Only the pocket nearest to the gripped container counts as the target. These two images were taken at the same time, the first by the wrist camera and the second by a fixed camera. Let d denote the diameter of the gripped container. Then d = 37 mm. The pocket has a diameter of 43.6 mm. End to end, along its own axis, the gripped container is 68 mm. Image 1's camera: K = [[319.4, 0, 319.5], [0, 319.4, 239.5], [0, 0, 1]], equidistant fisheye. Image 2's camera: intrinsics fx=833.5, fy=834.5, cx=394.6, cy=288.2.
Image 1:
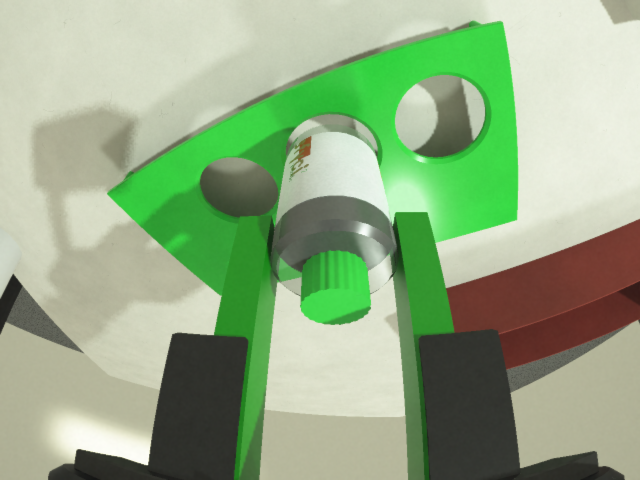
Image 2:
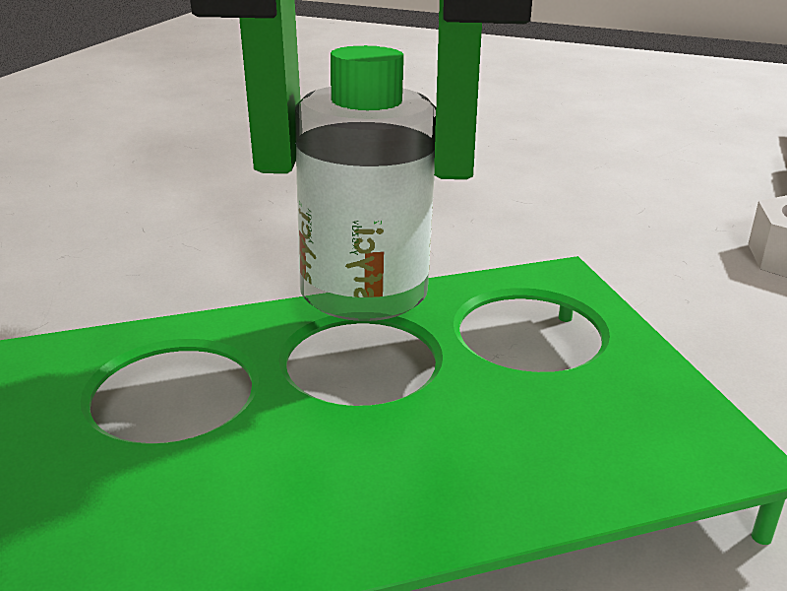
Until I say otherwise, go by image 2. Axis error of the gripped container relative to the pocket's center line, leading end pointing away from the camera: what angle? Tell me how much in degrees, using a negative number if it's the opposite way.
-2
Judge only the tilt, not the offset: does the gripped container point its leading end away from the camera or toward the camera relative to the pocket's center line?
Toward
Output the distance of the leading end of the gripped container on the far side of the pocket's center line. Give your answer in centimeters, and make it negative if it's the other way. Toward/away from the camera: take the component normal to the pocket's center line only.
0.8
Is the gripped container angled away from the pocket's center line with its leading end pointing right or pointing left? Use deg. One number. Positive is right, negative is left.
-1
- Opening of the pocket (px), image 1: (331, 157)
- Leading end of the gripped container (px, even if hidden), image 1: (331, 162)
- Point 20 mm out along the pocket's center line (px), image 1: (331, 183)
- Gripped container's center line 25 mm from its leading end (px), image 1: (332, 200)
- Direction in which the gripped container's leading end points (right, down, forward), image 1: [0.01, -0.73, 0.69]
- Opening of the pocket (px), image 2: (361, 354)
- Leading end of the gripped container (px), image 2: (363, 292)
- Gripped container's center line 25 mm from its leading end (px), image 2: (365, 212)
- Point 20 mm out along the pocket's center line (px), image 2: (360, 295)
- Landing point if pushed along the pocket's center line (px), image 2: (364, 339)
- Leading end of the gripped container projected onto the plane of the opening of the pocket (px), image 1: (331, 141)
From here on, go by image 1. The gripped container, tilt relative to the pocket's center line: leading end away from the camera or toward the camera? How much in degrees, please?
2 degrees away
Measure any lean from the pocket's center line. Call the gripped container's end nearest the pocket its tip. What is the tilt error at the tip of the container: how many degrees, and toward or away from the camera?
2° away from the camera
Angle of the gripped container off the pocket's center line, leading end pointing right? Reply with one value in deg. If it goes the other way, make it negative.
-1
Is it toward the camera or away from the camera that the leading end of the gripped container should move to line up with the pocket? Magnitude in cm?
0.8 cm away
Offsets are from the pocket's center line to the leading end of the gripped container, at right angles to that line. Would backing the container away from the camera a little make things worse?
No
